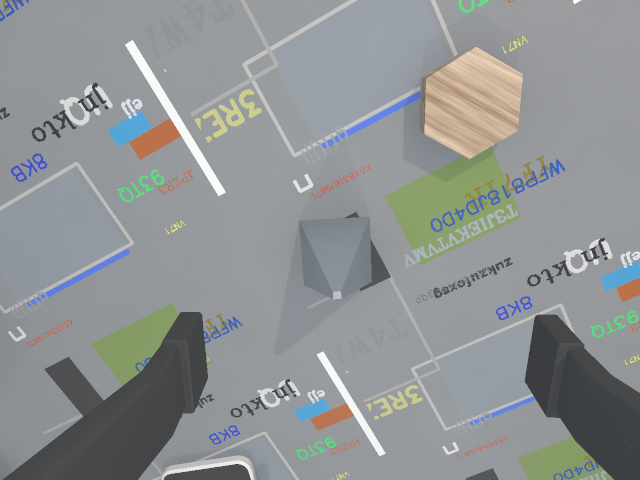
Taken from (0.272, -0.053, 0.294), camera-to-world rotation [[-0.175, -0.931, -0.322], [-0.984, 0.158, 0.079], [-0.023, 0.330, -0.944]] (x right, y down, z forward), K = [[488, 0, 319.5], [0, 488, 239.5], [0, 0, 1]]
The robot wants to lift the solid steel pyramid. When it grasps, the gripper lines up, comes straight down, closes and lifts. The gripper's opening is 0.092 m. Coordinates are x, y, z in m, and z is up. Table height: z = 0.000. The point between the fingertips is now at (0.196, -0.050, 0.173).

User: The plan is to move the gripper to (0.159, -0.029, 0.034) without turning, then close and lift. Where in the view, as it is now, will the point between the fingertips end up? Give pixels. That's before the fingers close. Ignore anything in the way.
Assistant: (322, 279)

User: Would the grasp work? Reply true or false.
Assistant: true

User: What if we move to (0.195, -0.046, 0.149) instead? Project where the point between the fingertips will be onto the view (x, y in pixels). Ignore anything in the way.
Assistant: (349, 314)

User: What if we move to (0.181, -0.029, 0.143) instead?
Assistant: (308, 348)
